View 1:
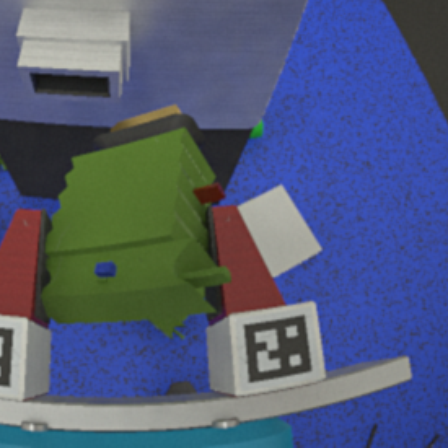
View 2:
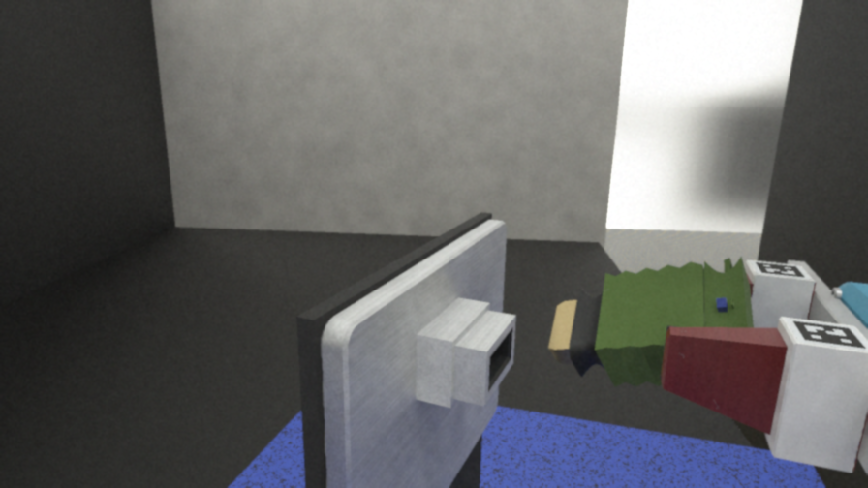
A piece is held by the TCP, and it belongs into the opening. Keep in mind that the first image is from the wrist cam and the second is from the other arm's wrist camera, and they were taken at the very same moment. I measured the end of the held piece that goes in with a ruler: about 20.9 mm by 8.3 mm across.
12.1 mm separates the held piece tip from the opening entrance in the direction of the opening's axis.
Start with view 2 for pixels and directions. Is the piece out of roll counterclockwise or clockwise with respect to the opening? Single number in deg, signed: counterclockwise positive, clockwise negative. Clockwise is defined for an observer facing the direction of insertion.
30

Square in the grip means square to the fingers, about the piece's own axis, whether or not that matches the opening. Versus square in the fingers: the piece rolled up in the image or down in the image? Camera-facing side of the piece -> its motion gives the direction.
Down

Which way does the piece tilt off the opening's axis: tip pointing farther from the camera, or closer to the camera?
Farther

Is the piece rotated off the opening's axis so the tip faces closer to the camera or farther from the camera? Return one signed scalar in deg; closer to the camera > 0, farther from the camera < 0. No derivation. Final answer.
-14

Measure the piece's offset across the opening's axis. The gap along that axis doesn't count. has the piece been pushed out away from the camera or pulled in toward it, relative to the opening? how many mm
pushed out away from the camera, 22 mm

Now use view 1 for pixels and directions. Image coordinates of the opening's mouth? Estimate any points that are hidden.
[70, 85]

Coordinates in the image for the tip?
[151, 122]

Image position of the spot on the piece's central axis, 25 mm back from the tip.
[139, 187]

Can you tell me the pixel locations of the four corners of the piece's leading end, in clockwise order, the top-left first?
[118, 121], [175, 104], [186, 122], [129, 138]

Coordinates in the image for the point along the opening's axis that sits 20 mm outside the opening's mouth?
[61, 143]

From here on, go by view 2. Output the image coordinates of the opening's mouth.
[501, 358]

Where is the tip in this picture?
[556, 332]

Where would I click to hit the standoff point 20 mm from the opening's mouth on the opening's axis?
[565, 371]

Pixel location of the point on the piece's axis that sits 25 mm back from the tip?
[630, 326]

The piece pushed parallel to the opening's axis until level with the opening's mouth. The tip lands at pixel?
[522, 326]

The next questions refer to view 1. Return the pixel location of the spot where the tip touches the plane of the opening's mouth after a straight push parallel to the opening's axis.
[152, 87]

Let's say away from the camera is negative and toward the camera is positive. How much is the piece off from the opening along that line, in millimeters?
+3 mm

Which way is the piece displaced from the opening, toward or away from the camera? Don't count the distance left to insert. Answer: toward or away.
toward
